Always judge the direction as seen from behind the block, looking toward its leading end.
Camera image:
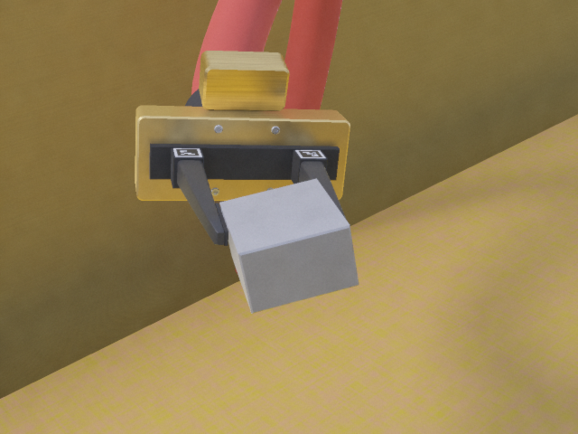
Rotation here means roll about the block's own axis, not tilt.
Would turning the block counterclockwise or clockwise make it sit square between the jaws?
counterclockwise

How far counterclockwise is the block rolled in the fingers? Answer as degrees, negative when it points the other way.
-15
